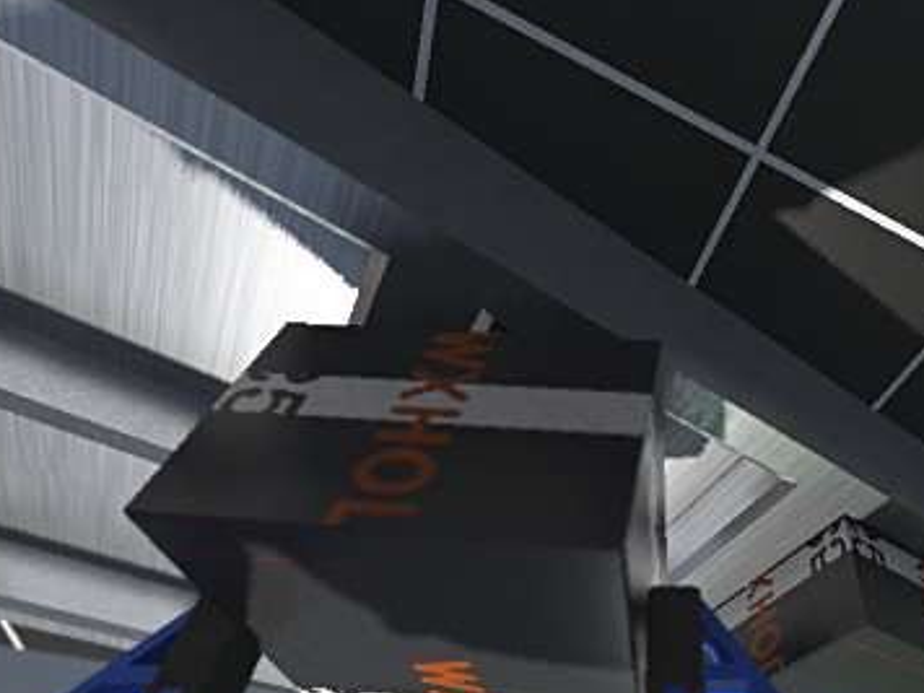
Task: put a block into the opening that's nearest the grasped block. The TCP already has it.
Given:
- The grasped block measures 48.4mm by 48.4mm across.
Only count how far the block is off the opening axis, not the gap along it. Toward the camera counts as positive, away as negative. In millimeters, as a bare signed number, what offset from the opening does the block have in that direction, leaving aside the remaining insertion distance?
11
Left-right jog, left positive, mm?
-11 mm
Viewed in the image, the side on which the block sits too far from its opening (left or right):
Left
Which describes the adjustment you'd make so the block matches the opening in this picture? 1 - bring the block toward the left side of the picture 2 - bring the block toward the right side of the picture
2
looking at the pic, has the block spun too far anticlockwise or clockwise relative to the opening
anticlockwise
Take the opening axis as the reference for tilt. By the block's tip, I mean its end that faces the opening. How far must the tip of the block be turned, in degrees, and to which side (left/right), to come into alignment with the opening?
5 degrees, left
